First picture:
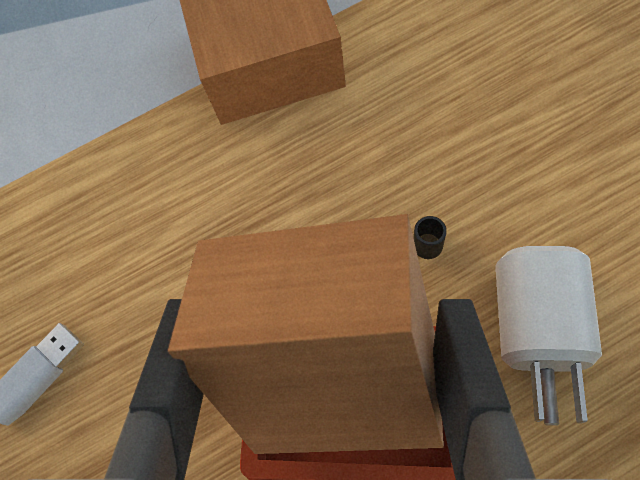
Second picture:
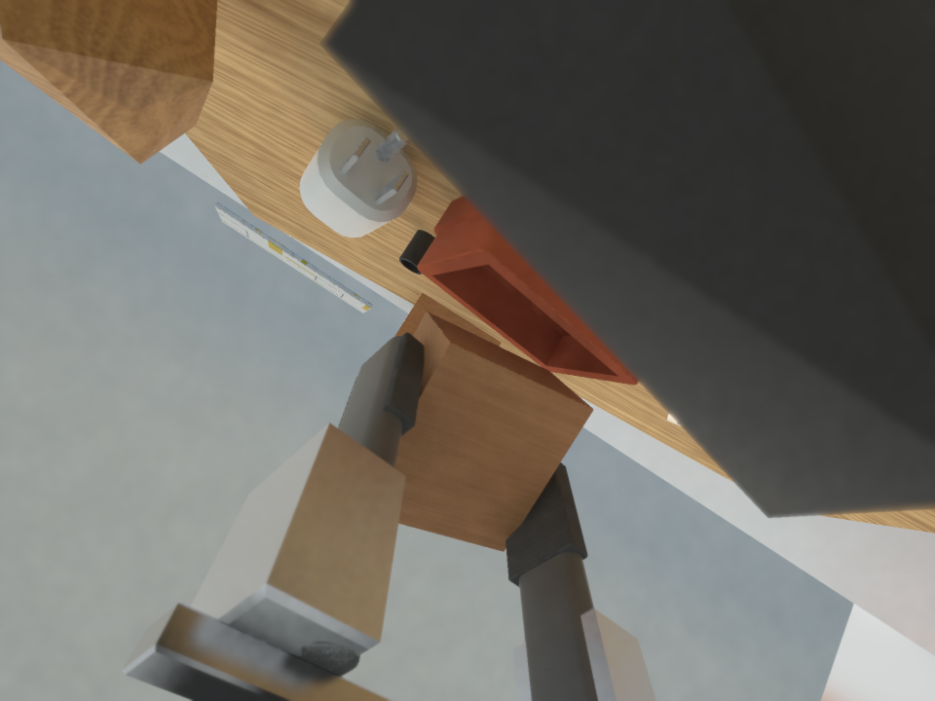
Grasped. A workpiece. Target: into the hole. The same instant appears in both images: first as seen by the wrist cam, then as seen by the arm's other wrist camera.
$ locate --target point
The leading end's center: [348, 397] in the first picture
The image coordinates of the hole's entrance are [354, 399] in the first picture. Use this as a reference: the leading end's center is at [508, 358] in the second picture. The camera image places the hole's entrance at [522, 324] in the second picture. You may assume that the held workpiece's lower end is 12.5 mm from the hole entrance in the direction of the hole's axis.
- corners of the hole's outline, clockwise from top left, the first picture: [266, 338], [447, 342], [451, 467], [257, 459]
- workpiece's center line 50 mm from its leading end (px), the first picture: [299, 297]
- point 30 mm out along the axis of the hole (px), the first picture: [348, 385]
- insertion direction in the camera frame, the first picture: [0.10, 0.37, 0.92]
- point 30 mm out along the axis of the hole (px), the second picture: [477, 404]
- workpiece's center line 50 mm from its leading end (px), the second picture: [434, 485]
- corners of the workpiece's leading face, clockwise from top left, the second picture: [426, 310], [549, 370], [594, 409], [450, 342]
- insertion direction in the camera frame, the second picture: [0.50, -0.84, 0.21]
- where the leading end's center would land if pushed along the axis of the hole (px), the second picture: [526, 326]
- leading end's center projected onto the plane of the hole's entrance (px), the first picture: [350, 402]
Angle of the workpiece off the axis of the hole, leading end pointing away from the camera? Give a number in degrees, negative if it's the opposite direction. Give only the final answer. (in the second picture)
-22
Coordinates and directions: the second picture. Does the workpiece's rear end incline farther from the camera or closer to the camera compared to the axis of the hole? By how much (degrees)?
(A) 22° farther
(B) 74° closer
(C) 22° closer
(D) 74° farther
A
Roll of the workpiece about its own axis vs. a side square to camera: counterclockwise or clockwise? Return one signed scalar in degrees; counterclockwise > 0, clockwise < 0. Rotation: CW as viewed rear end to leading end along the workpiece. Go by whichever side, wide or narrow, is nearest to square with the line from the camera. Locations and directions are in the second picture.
-29
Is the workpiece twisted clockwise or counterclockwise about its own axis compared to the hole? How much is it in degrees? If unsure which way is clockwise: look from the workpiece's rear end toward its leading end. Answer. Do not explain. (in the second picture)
counterclockwise, 2°
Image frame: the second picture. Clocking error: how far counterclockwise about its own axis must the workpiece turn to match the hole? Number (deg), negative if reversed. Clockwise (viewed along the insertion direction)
-2
